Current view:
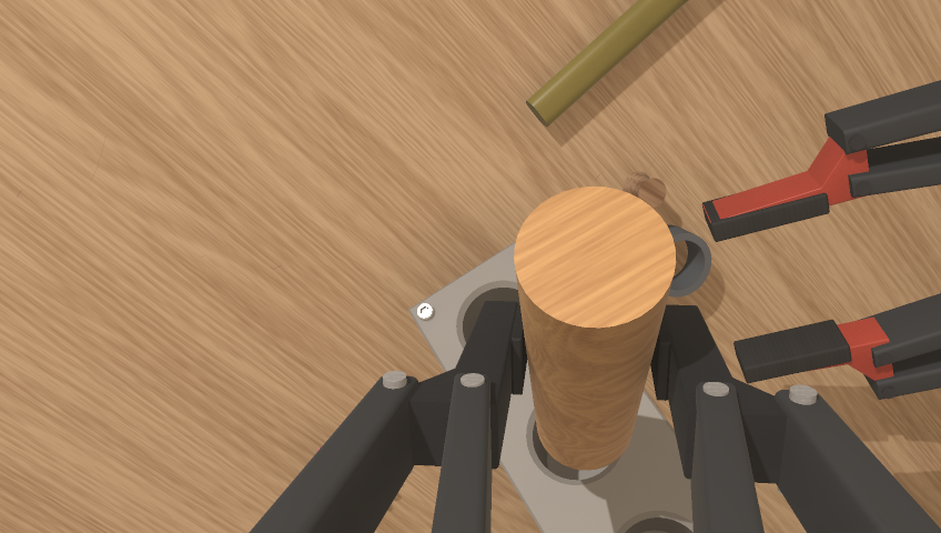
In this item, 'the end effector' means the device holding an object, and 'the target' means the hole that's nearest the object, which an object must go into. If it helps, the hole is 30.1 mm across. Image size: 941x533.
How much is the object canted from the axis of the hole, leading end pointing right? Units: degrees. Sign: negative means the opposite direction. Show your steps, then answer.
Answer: Leading end at (584, 422)
50 mm back along its center line: (587, 366)
If it were straight, that would be at (572, 380)
The difference has a component of 15.6 px right
At about 4.01 px/mm, that's 15.6 / 4.01 = 3.9 mm
Its rear end leans asin(3.9 / 50) = 4° that way, so its leading end points left
Answer: -4
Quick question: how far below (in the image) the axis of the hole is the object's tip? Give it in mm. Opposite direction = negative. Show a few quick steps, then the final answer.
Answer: Leading end at (584, 422), hole at (574, 434)
Gap along the axis ≈ 31.8 mm
Pushed straight in, it lands at (589, 441)
Its miss has a component of 7.2 px toward the bottom of the picture
Scale that way ≈ 2.91 px/mm
Offset = 7.2 / 2.91 = 2.5 mm
Answer: 2.5
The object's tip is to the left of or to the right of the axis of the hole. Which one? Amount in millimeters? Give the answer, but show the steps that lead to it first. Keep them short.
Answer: Leading end at (584, 422), hole at (574, 434)
Gap along the axis ≈ 31.8 mm
Pushed straight in, it lands at (589, 441)
Its miss has a component of 14.5 px right
Scale that way ≈ 2.91 px/mm
Offset = 14.5 / 2.91 = 5.0 mm
Answer: Right, 5.0 mm
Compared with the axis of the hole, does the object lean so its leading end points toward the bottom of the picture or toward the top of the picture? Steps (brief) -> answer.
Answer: Leading end at (584, 422)
50 mm back along its center line: (587, 366)
If it were straight, that would be at (572, 380)
The difference has a component of 13.8 px toward the top of the picture
At about 3.88 px/mm, that's 13.8 / 3.88 = 3.6 mm
Its rear end leans asin(3.6 / 50) = 4° that way, so its leading end points toward the bottom of the picture
Answer: Down
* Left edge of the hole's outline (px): (531, 436)
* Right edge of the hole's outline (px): (618, 433)
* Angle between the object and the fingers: 48°
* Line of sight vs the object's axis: 16°
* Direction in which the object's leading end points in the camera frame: [0.11, 0.46, 0.88]
